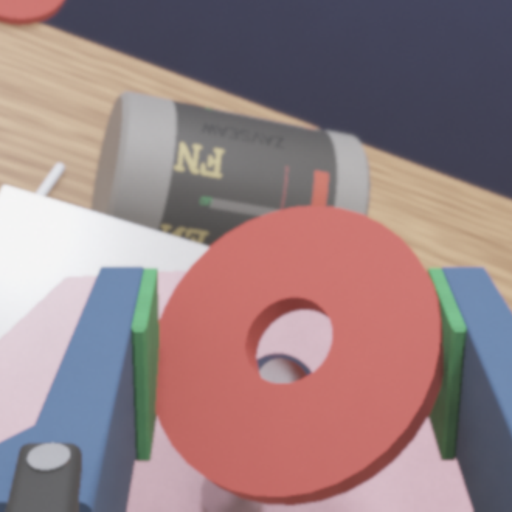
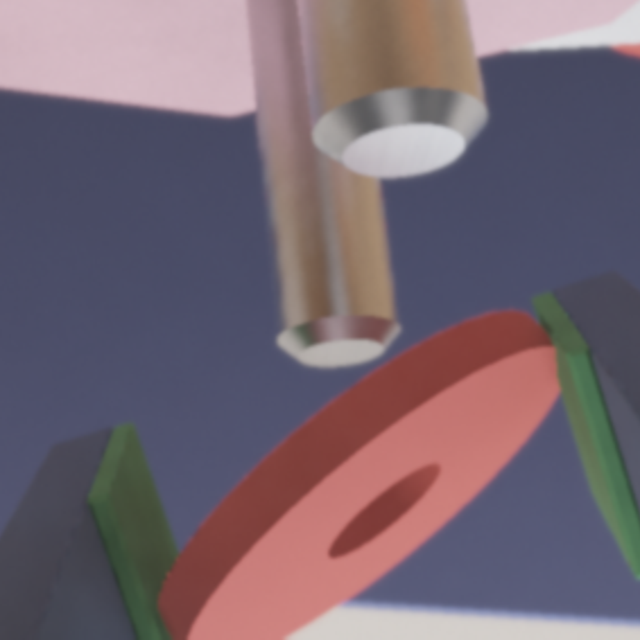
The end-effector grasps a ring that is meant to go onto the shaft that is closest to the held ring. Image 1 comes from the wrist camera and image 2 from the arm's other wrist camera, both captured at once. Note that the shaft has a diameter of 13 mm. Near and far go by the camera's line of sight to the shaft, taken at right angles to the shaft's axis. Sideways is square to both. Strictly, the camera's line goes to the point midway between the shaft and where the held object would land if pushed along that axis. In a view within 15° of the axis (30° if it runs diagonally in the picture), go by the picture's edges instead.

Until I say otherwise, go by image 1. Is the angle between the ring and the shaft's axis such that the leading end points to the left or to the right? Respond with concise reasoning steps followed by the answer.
Leading end at (298, 351)
10 mm back along its center line: (277, 326)
If it were straight, that would be at (312, 323)
The difference has a component of 30.8 px to the left
At about 6.62 px/mm, that's 30.8 / 6.62 = 4.7 mm
Its back end leans asin(4.7 / 10) = 28° that way, so its leading end points to the right
Answer: Right
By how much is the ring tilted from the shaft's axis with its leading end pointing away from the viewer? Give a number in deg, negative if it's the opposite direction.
16
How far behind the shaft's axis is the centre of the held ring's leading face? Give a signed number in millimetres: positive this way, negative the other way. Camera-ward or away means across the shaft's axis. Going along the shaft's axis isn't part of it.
0.0
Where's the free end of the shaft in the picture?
(283, 383)
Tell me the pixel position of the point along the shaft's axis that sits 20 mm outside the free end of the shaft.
(309, 330)
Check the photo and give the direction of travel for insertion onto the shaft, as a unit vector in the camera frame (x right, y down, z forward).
[-0.18, 0.60, 0.78]
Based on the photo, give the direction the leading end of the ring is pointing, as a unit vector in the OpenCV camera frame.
[0.36, 0.55, 0.75]
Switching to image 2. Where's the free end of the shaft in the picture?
(341, 353)
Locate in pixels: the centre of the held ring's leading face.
(354, 471)
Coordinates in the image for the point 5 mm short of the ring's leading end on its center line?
(385, 511)
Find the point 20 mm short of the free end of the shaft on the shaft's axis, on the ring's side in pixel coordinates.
(363, 548)
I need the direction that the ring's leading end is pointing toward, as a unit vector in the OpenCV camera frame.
[-0.58, -0.67, 0.46]
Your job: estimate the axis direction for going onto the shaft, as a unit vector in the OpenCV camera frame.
[-0.09, -0.89, 0.45]
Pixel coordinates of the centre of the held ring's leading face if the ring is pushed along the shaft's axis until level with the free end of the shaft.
(340, 353)
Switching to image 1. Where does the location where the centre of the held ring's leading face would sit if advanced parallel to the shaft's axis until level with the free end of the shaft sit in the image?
(283, 383)
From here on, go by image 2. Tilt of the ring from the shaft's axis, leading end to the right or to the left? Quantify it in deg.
Left, 31°
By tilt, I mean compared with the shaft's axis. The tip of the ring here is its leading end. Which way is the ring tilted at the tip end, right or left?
Left
